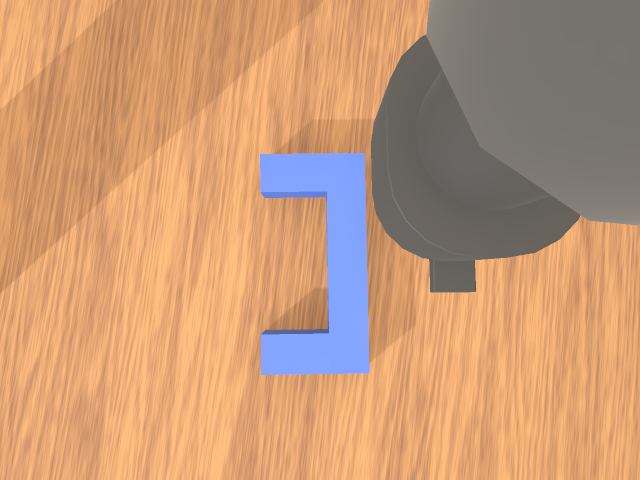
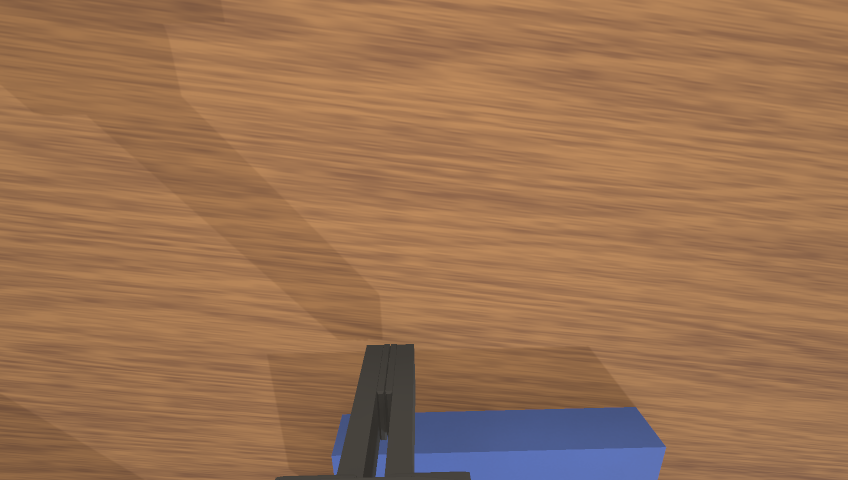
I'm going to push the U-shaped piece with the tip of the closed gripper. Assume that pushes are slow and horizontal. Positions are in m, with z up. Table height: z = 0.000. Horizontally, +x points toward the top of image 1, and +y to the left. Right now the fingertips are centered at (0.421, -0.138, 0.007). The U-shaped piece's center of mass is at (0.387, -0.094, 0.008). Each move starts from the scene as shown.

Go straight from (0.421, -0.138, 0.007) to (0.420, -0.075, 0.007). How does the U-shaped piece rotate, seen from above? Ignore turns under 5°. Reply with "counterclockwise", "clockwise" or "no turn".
counterclockwise

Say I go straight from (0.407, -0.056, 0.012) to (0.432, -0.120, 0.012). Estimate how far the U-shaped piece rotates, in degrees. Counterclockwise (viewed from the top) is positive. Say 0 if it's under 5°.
-36

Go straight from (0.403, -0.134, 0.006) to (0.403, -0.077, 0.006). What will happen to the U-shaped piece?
It slides, and turns counterclockwise by about 35° (seen from above).

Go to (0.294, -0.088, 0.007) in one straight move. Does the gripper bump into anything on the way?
Yes

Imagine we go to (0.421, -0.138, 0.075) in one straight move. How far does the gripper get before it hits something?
All the way

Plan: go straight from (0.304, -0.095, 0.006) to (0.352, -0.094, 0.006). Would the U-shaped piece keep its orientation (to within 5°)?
Yes

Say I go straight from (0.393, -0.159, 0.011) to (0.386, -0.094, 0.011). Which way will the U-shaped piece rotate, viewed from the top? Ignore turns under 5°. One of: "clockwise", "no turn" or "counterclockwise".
no turn

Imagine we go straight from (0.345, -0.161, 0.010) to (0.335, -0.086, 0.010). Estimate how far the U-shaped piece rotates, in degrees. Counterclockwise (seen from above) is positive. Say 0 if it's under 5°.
-25

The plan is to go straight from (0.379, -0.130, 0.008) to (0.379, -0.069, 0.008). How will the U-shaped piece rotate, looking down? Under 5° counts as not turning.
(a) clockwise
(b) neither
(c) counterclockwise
a

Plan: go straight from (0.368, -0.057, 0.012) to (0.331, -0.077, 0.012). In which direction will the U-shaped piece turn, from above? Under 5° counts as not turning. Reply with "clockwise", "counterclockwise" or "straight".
counterclockwise

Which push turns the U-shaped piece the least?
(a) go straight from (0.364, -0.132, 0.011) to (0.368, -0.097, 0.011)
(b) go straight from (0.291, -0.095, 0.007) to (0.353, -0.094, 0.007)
(b)

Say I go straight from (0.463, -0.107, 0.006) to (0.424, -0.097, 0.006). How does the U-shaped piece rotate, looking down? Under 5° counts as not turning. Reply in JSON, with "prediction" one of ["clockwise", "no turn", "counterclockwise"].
{"prediction": "no turn"}

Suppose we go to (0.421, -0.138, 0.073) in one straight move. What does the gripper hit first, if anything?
Nothing

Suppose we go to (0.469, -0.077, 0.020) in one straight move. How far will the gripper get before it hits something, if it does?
About 0.024 m
